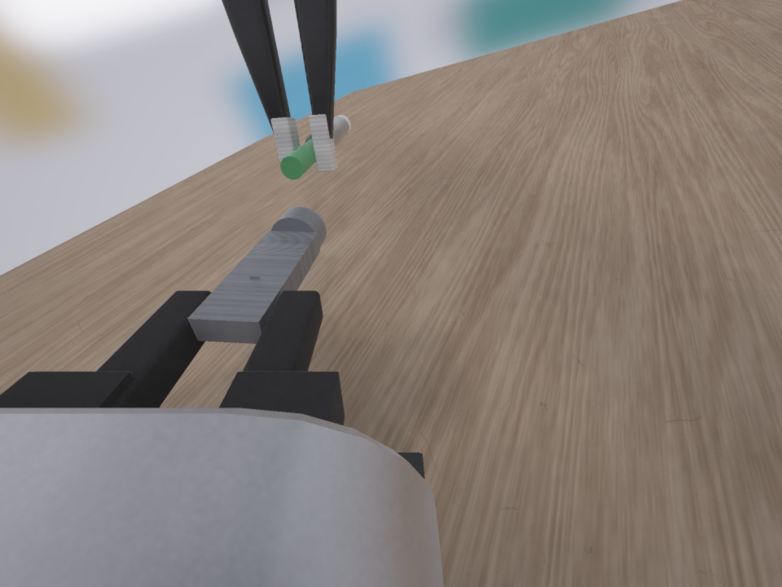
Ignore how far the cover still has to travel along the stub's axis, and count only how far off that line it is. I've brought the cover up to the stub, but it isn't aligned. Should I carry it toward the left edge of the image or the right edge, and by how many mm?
The left edge, 2 mm
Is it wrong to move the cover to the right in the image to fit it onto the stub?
Yes
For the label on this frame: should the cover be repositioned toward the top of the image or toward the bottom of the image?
Top
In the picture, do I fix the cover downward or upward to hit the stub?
Fix it upward in the picture.
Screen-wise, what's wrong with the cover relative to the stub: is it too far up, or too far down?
It's too far down on the screen.
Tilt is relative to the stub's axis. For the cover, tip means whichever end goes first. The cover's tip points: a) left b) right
b
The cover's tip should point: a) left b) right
a
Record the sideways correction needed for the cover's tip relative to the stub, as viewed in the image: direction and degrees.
Left, 2.7°
